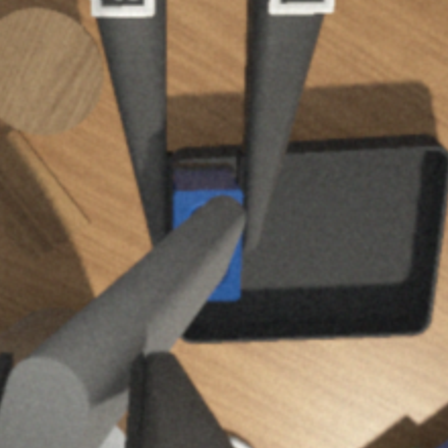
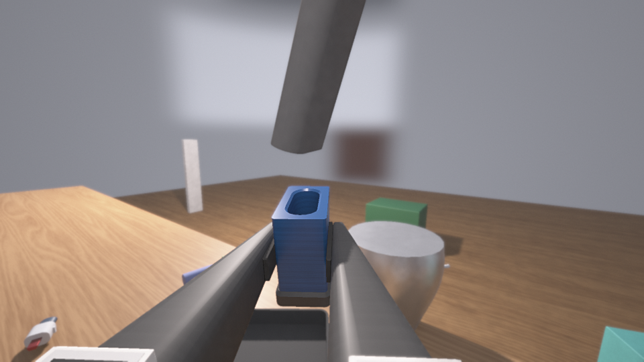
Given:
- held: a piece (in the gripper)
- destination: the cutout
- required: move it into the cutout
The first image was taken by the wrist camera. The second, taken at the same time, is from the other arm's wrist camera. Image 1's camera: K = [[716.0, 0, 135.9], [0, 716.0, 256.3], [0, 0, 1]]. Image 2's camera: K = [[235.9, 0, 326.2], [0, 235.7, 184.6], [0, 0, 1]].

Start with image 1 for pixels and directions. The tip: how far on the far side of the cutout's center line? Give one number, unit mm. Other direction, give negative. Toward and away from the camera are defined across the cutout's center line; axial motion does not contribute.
-9
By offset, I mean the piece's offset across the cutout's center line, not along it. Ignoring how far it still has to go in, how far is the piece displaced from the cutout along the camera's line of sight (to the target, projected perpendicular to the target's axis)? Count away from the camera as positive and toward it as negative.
-9 mm
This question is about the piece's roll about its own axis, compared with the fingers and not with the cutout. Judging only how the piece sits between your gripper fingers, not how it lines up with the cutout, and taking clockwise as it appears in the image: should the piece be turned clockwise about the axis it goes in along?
No
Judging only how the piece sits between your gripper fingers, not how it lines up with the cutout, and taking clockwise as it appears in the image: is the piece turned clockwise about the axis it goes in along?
Yes
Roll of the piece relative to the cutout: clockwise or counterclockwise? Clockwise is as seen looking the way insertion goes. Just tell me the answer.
clockwise
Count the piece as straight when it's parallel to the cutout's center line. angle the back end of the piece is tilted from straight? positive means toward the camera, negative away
+5°
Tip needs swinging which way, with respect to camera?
Toward the camera.
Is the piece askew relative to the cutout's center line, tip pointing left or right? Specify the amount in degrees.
17 deg right
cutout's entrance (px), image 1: (207, 246)
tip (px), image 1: (214, 241)
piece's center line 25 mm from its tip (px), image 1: (189, 268)
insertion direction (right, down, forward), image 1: [0.03, -0.29, 0.96]
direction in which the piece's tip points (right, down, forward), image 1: [0.33, -0.28, 0.90]
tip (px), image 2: (298, 145)
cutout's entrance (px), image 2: (304, 200)
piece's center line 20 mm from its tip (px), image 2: (313, 88)
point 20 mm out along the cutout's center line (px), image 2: (302, 154)
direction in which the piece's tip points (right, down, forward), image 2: [-0.29, 0.89, 0.34]
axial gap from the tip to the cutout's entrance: 25 mm
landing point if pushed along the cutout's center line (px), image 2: (301, 209)
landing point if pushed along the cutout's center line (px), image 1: (207, 218)
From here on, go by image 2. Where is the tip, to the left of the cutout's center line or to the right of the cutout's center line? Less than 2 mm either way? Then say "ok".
ok
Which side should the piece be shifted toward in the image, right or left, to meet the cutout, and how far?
Right, 1 mm
